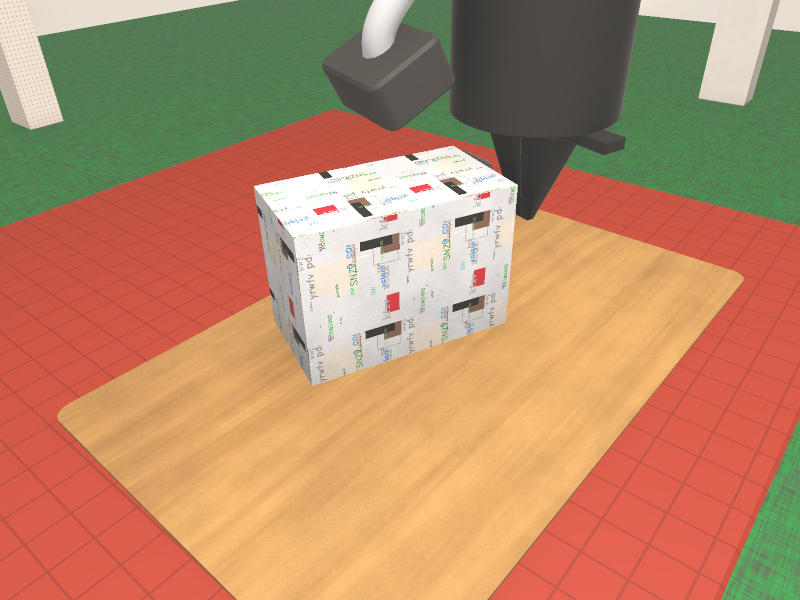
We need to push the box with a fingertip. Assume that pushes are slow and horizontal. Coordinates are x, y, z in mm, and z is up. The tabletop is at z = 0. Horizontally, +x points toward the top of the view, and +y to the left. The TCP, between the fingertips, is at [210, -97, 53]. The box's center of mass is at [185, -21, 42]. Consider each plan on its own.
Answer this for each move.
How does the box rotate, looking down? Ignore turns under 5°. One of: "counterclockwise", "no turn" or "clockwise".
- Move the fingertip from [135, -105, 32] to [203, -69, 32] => counterclockwise
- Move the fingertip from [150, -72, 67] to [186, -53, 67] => counterclockwise
